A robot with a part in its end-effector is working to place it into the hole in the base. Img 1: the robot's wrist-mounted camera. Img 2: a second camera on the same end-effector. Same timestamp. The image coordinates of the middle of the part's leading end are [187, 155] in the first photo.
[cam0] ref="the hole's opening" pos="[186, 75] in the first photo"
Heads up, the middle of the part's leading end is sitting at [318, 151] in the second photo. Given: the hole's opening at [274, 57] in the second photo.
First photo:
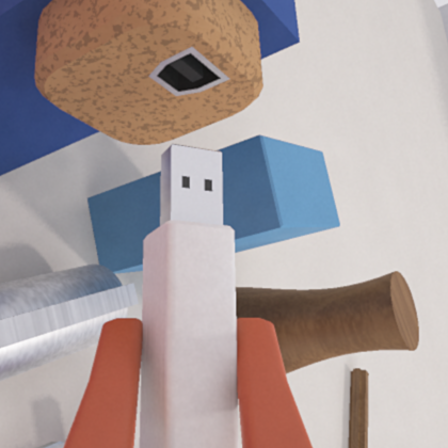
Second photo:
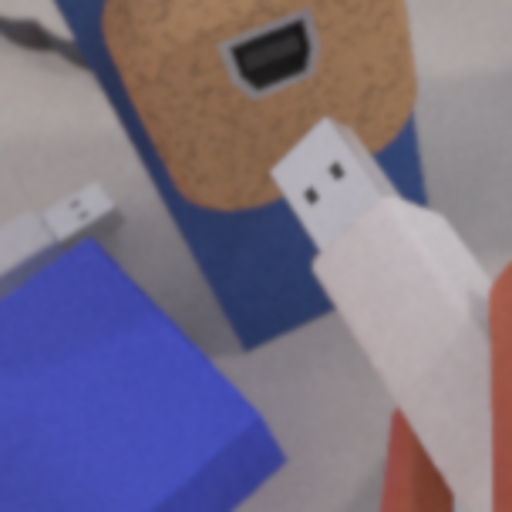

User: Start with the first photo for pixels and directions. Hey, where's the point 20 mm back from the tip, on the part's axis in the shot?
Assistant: [187, 286]
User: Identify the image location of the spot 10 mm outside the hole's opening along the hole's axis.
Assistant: [188, 128]
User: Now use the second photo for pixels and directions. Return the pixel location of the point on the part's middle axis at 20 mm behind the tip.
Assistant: [420, 301]
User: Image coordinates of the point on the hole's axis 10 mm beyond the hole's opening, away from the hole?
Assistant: [309, 115]
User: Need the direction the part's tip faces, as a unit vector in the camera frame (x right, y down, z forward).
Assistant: [-0.54, -0.70, 0.46]
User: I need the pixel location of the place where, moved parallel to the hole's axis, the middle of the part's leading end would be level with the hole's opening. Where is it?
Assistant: [262, 58]
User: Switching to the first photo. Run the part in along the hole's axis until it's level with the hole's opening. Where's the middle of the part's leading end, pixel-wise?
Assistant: [184, 70]
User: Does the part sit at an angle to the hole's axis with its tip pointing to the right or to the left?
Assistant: Right
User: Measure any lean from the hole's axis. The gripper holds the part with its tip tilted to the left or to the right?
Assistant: The tip is tilted to the right.
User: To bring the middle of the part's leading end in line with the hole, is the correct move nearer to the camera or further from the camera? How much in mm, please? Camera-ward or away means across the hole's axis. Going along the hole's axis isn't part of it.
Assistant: Further, 1 mm
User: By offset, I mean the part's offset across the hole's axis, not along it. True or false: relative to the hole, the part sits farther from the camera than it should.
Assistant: False
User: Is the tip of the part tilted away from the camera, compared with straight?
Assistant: No
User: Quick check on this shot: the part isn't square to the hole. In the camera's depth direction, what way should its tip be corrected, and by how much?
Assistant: Away from the camera, 6°
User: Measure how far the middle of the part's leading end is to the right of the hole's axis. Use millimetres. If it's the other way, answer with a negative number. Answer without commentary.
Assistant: 0
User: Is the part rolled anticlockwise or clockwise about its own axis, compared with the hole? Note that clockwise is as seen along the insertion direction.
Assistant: Anticlockwise
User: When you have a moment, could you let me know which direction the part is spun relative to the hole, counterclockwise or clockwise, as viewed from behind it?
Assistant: Counterclockwise
